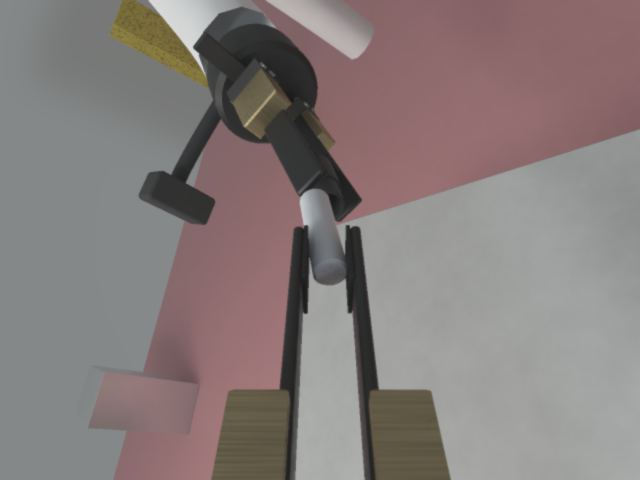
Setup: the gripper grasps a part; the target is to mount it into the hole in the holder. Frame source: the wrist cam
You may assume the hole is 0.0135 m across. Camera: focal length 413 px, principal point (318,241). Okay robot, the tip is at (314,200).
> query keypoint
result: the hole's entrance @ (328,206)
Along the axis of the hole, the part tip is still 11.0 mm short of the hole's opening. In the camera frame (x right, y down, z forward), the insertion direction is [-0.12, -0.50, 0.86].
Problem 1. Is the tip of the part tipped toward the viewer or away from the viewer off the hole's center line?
toward
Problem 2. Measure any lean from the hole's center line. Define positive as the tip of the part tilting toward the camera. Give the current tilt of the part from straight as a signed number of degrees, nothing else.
8
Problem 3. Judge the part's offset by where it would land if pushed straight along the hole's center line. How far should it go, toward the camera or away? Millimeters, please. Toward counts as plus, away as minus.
-10.5 mm
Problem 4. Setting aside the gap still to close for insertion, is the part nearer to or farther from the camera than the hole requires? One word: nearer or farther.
nearer
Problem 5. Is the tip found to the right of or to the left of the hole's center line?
left
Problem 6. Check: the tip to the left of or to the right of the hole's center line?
left
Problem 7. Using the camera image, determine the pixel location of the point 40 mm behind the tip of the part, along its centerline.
(327,257)
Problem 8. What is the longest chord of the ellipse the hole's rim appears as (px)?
28 px
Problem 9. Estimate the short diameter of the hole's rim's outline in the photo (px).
25 px
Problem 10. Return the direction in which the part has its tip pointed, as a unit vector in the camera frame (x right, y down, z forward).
[-0.13, -0.61, 0.78]
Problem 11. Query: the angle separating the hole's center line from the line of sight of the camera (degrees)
27°
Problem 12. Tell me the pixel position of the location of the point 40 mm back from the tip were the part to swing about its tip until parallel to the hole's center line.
(326,245)
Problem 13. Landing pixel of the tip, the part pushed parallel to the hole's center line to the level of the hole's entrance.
(311,190)
